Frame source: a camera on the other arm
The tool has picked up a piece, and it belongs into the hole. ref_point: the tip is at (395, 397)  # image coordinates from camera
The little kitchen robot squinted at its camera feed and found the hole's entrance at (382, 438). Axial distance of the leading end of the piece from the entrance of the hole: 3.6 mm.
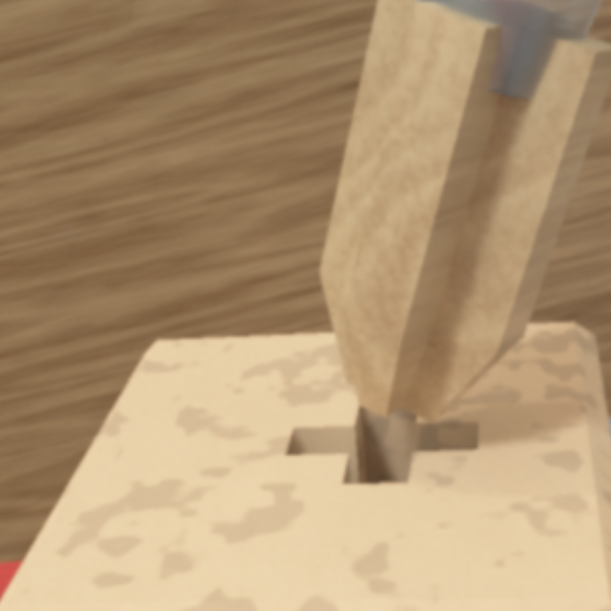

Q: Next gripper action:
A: Swing the piece's tail end 17.7 degrees left, pivoting on its tip. Twist it 24.8 degrees counterclockwise, as seen from its tail end. Shift the piece 1.0 mm left and 1.7 mm to the far side. Then guide it straight in.
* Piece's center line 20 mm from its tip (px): (488, 61)
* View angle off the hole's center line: 64.4 degrees
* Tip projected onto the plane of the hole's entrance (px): (398, 448)
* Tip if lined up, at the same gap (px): (379, 388)
